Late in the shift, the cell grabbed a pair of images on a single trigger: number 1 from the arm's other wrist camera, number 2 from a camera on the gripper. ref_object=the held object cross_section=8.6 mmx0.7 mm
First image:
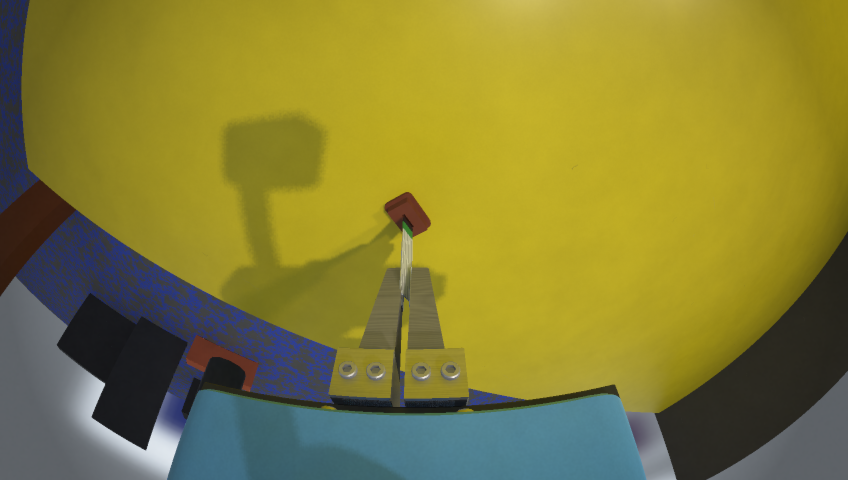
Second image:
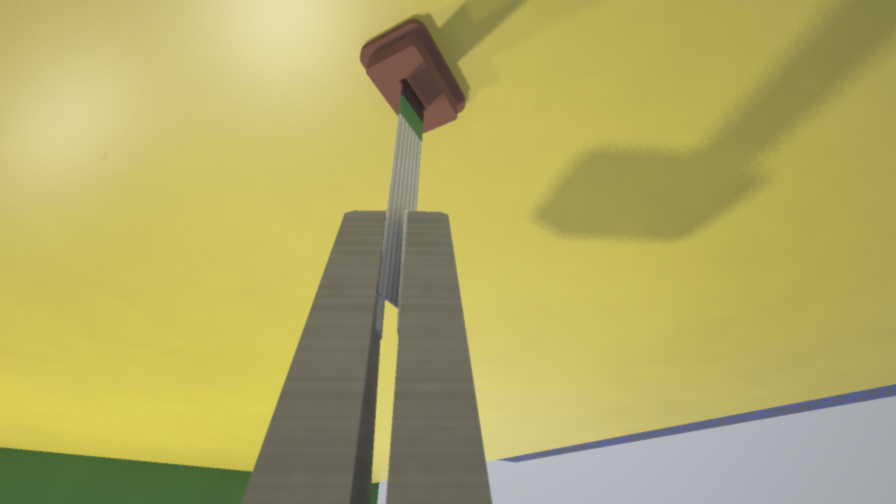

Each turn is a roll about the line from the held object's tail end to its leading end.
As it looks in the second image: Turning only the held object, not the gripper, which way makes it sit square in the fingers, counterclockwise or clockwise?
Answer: Clockwise
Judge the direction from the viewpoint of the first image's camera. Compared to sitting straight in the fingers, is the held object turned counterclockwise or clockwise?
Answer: Counterclockwise
